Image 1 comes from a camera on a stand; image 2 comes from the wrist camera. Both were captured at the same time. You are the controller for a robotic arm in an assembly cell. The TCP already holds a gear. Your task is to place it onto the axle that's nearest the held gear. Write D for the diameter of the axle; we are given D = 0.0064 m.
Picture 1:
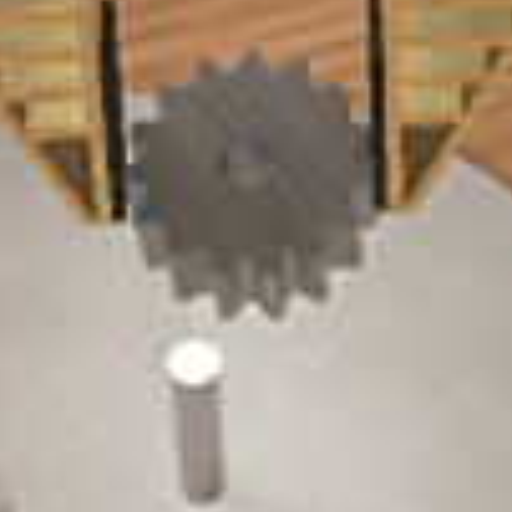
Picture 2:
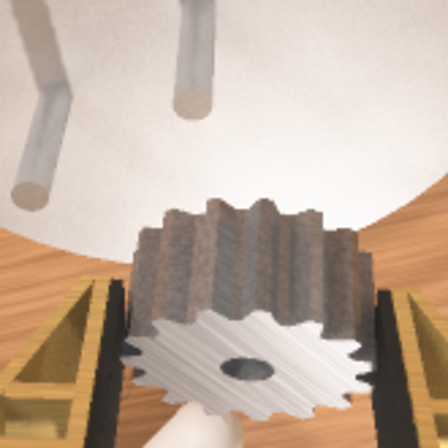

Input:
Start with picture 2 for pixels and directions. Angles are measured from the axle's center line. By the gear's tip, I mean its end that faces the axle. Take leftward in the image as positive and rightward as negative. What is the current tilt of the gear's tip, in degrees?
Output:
-3°
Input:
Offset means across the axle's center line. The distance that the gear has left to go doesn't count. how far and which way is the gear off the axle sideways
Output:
9 mm right
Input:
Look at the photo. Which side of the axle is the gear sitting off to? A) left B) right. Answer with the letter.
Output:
B
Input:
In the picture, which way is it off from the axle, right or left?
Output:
right
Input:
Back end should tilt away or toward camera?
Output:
toward
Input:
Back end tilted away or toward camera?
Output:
away
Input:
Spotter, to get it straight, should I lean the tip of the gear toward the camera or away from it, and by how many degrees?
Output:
Away from the camera, 16°
